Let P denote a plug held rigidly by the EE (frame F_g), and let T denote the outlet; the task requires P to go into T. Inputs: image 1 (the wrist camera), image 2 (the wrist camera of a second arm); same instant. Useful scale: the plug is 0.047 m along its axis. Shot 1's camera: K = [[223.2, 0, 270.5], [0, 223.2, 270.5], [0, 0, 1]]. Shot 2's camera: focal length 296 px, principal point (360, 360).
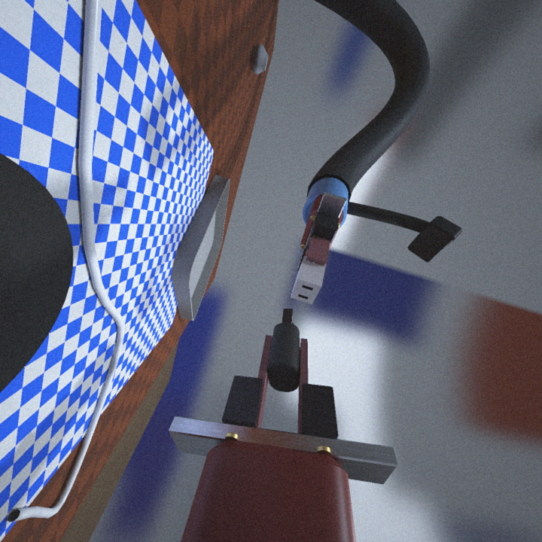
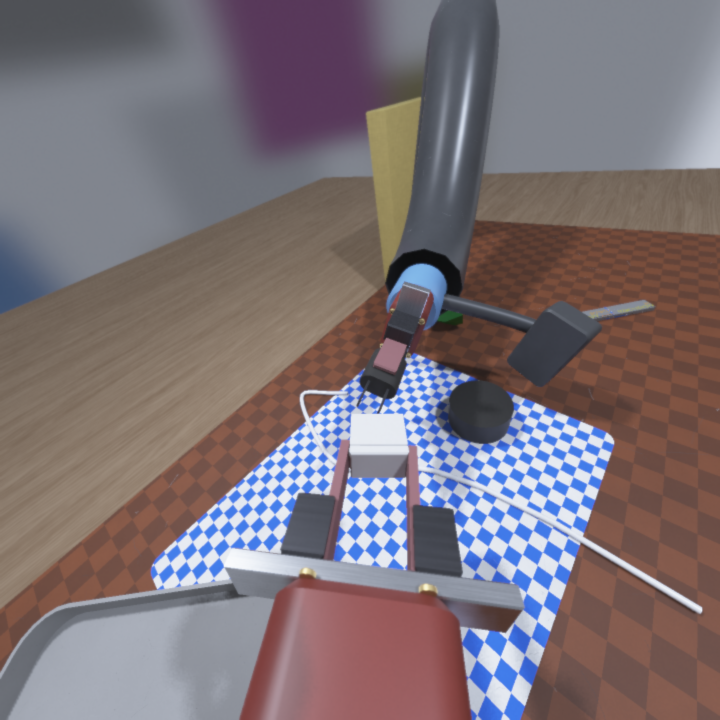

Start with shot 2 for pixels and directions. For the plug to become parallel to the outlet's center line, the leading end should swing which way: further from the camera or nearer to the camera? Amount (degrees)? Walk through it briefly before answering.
Leading end at (368, 408)
30 mm back along its center line: (382, 375)
If it were straight, that would be at (367, 377)
The difference has a component of 3.5 px nearer to the camera
At about 1.24 px/mm, that's 3.5 / 1.24 = 2.8 mm
Its tail end leans asin(2.8 / 30) = 5° that way, so its leading end points further from the camera
=> 5° nearer

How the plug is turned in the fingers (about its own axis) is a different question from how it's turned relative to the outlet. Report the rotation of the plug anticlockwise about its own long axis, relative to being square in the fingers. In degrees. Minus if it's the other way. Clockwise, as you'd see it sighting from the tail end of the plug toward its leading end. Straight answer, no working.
5

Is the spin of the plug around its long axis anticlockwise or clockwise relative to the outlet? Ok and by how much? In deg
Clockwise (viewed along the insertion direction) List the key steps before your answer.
Across its leading end, its midline runs from (357, 403) to (379, 413)
Matched to the outlet, that would run from (356, 405) to (379, 411)
So it's rolled about 17° anticlockwise
=> 17° anticlockwise

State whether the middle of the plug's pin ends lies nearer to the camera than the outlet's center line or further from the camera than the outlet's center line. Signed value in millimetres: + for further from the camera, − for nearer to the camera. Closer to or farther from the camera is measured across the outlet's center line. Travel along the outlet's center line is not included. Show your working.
Shot 2: leading end at (368, 408), outlet at (376, 426)
Shot 1: leading end at (288, 316), outlet at (305, 292)
Let g be the gap along the axis, d the offset away from shot 2's camera, and s the offset to the right in shot 2
s ≈ -4.2 mm
In shot 2 it looks 10.4 mm out along the axis: 0.71 g - 0.7 d - 0.01 s = 10.4
In shot 1 it looks -7.1 mm across the axis (right is positive): -0.99 d + 0.15 s = -7.1
Solving: g = 21.0 mm, d = 6.5 mm
=> 6.5

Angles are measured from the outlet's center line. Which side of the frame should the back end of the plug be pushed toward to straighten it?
Left
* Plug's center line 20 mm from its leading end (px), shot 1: (286, 338)
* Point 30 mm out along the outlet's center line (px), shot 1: (296, 328)
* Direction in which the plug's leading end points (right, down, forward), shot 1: [0.13, -0.52, 0.84]
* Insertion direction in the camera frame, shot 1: [0.29, -0.73, 0.61]
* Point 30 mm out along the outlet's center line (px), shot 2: (374, 389)
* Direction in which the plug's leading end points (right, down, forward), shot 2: [-0.34, 0.60, -0.73]
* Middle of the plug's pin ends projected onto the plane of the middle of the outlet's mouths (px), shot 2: (368, 435)
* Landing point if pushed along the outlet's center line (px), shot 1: (295, 292)

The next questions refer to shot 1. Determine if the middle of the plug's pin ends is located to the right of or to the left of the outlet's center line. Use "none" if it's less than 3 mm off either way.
Left

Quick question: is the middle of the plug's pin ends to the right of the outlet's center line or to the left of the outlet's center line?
Left
